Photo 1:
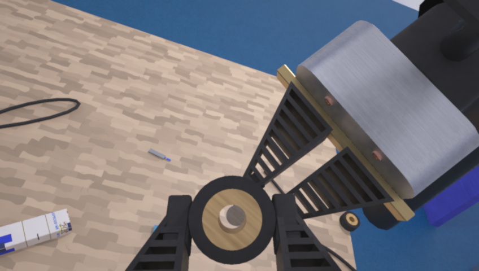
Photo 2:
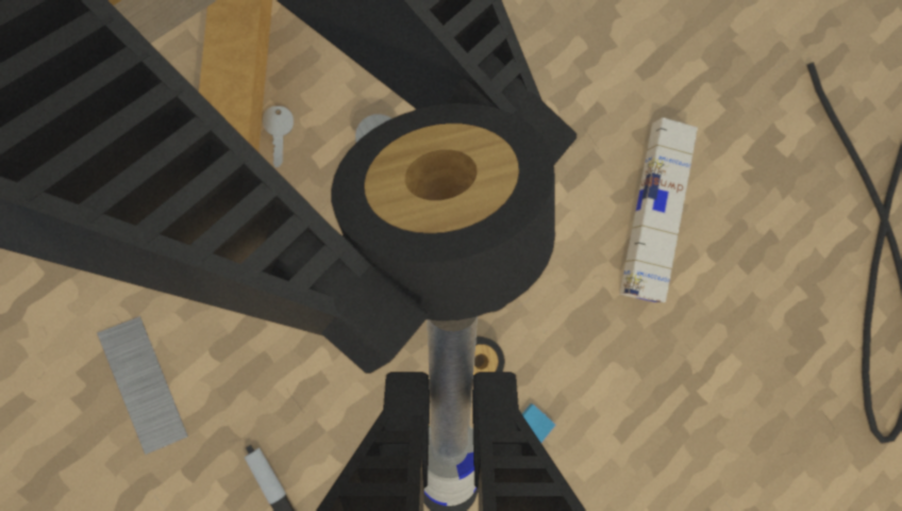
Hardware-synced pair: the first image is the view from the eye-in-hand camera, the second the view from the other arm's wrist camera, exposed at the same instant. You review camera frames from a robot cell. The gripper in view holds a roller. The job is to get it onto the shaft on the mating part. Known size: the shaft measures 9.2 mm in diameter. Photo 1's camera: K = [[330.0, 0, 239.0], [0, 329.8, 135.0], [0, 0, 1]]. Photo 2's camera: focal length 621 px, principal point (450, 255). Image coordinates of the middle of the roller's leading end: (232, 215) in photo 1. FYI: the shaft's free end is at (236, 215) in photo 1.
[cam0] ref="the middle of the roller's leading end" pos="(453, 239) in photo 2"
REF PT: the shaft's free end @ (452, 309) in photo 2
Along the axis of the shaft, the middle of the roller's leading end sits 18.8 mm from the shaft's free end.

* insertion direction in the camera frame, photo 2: [-0.01, 0.64, 0.77]

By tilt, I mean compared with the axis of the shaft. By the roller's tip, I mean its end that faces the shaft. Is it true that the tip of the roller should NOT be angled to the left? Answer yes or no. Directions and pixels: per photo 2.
no

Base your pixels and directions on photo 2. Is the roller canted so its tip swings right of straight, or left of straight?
Right
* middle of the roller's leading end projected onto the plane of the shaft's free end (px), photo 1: (236, 215)
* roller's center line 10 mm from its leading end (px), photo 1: (232, 218)
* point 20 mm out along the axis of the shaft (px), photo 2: (454, 234)
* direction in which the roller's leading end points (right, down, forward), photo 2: [0.13, 0.63, 0.77]
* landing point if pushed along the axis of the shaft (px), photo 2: (452, 309)
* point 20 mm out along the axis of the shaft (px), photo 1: (231, 215)
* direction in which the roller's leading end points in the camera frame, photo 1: [-0.02, 0.14, 0.99]
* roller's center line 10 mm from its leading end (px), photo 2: (444, 193)
